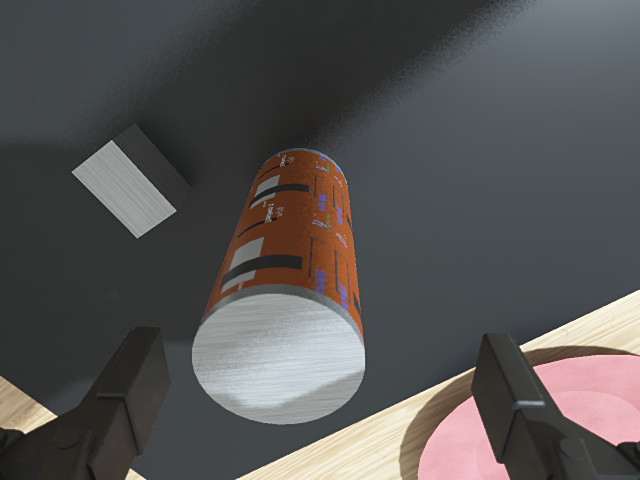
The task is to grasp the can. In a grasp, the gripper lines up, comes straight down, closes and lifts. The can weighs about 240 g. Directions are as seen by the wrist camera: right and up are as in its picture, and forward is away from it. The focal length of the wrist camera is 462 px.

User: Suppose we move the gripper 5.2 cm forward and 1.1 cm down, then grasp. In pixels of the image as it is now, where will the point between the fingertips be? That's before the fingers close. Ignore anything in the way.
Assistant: [320, 352]

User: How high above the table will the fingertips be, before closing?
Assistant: 10.2 cm

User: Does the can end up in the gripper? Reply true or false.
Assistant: false
